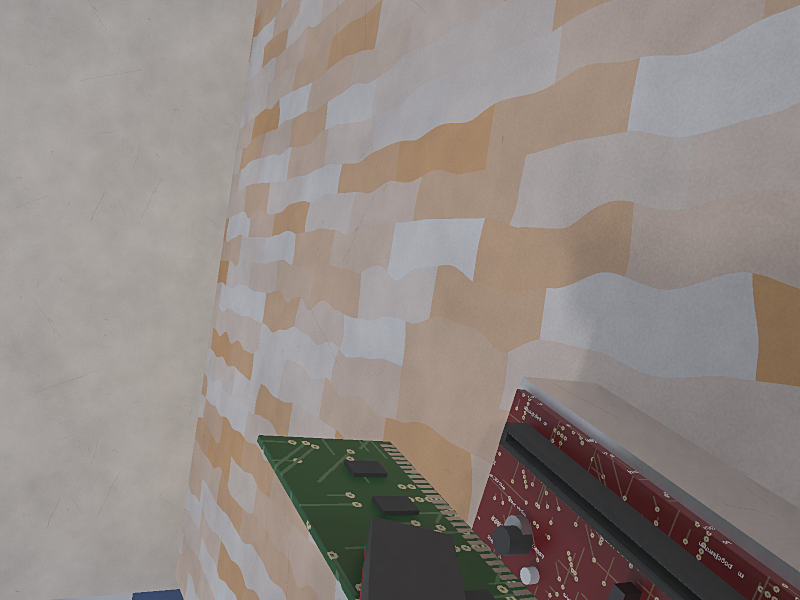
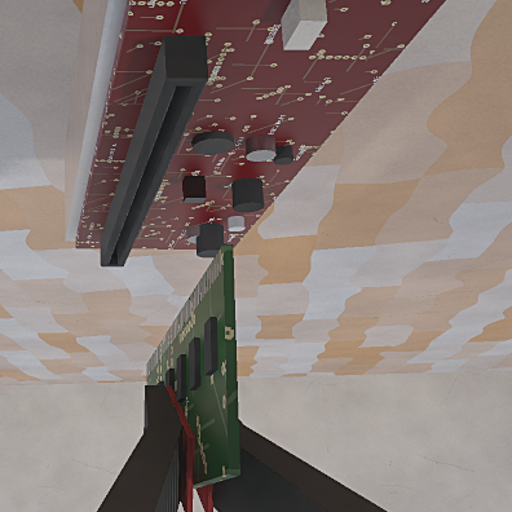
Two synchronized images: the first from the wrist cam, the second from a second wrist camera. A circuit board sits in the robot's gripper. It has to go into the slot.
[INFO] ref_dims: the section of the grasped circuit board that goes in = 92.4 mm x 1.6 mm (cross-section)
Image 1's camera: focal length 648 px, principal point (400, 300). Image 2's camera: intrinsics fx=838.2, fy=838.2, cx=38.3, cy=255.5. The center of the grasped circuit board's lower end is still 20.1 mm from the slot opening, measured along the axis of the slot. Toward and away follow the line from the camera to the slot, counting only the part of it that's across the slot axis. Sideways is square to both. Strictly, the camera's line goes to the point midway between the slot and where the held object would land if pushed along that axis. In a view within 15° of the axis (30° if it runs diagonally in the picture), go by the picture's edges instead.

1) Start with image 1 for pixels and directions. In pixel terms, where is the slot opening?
(652, 565)

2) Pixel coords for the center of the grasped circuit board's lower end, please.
(502, 565)

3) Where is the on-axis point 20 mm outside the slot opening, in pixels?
(568, 574)

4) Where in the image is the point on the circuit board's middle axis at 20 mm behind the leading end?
(411, 572)

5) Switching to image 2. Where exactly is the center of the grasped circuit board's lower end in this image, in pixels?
(178, 318)

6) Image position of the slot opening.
(139, 200)

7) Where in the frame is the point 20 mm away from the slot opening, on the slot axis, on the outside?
(142, 302)

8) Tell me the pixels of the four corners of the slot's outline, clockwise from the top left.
(174, 92), (190, 93), (118, 263), (109, 263)

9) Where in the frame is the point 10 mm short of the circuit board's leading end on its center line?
(179, 367)

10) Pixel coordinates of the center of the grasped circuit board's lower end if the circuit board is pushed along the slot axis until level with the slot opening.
(174, 224)

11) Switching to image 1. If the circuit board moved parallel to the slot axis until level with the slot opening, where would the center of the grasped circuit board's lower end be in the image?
(582, 558)

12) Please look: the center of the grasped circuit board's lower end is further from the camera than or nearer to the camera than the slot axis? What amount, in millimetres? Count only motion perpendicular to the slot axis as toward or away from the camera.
Further, 16.9 mm

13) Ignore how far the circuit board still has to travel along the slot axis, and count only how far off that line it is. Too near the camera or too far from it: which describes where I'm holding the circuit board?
Too far from it.

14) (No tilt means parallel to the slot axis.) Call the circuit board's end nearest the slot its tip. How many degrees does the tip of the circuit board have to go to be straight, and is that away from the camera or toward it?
3°, toward the camera

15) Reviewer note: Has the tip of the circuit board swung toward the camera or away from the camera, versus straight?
The tip has swung 3° away from the camera.

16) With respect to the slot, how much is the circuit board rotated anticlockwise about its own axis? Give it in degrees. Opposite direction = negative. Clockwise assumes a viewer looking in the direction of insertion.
1

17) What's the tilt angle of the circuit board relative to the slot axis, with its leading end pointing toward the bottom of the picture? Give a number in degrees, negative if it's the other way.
0

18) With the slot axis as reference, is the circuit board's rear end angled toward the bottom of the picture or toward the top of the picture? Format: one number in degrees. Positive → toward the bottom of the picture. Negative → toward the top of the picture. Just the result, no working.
0

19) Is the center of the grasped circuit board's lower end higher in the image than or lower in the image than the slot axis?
Higher

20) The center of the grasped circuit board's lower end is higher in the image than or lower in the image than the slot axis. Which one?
Higher

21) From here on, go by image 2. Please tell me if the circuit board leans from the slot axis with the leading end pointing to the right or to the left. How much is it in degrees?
Right, 2 degrees

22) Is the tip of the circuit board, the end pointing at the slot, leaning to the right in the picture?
Yes
